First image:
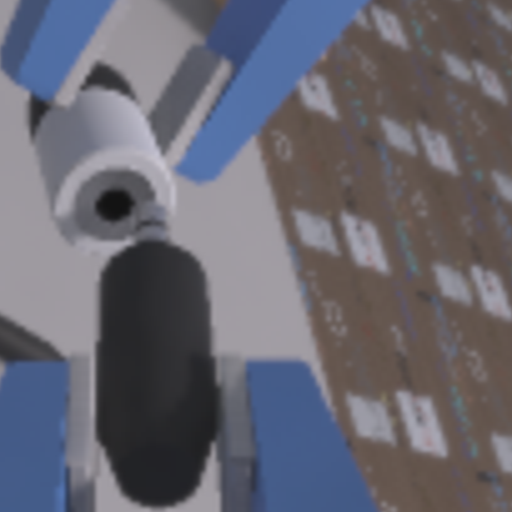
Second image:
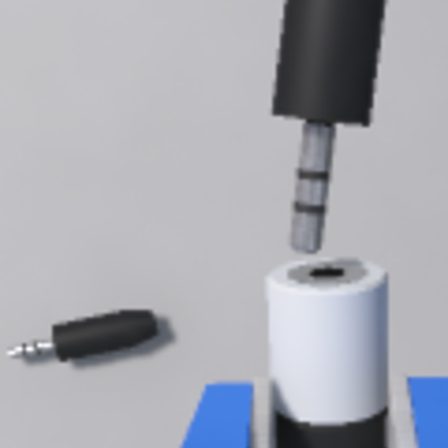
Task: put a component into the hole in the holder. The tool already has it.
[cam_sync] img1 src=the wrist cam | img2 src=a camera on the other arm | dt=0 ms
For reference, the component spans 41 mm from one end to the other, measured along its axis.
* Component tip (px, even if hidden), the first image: (151,213)
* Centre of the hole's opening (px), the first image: (114,205)
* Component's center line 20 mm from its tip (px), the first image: (154,323)
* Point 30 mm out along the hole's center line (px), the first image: (174,374)
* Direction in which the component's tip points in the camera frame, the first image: [-0.01, -0.57, 0.82]
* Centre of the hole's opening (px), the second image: (327,273)
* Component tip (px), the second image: (304,251)
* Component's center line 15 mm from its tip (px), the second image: (321,110)
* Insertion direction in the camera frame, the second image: [0.03, 0.94, 0.34]
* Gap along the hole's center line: 3.2 mm
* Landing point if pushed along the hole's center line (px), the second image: (305,279)
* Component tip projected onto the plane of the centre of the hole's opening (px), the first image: (145,198)

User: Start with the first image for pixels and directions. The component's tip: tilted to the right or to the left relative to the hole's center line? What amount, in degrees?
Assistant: Right, 10°

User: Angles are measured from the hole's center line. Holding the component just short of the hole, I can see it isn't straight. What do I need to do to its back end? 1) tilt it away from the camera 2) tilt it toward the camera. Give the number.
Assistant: 1

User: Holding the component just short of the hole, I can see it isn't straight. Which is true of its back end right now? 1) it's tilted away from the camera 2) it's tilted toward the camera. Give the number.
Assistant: 2
